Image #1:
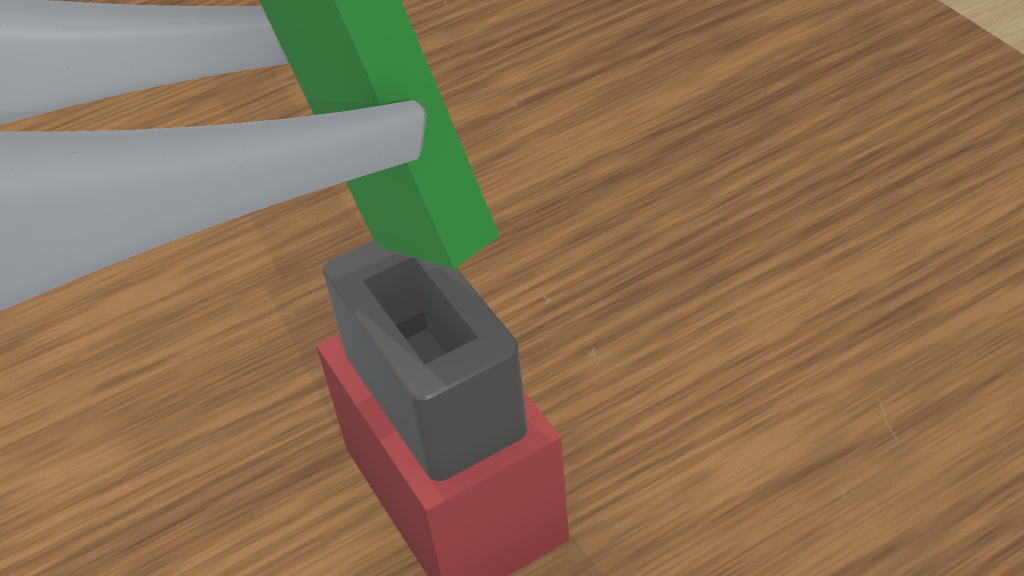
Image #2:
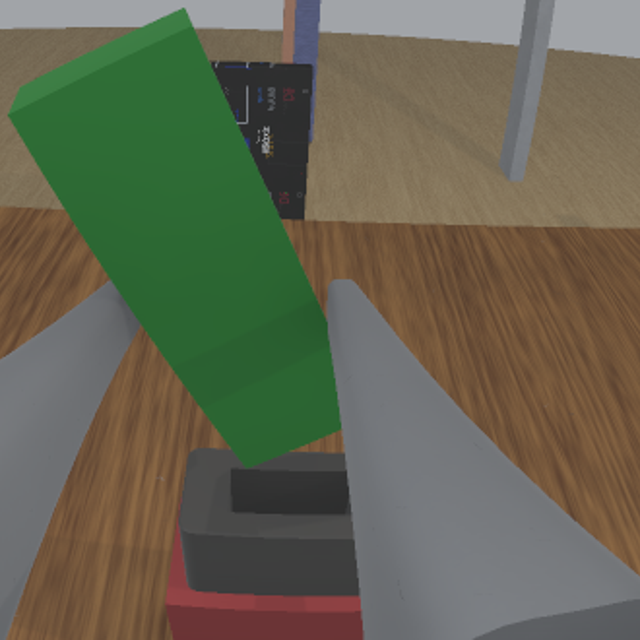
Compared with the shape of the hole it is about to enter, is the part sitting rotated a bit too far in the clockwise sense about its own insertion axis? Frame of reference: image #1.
No
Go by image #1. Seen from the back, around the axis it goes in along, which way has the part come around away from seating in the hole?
Counterclockwise
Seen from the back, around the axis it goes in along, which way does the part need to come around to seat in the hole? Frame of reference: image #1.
Clockwise
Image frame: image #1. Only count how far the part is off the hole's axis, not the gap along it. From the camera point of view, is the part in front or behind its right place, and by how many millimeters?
Behind, 2 mm
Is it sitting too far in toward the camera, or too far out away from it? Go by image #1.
Too far out away from it
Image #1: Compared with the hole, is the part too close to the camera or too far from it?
Too far
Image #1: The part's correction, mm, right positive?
-8 mm
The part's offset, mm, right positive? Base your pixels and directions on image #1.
8 mm
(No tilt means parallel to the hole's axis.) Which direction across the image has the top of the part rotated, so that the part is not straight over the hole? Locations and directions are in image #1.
Left
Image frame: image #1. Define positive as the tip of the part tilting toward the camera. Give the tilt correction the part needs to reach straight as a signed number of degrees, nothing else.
-19
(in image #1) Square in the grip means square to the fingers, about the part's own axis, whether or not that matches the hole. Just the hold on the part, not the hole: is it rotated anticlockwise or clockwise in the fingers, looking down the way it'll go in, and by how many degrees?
Anticlockwise, 14°
